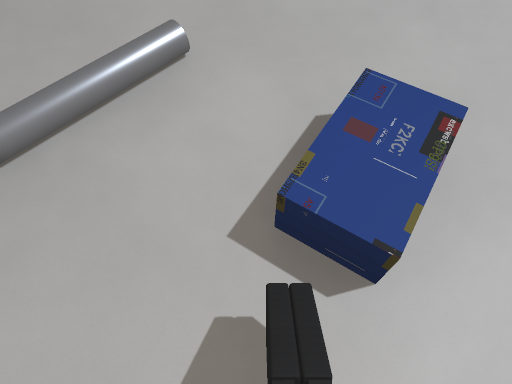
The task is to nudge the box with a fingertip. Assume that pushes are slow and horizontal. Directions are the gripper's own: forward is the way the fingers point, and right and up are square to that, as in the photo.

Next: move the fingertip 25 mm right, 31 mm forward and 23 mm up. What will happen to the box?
It slides along with almost no turn.
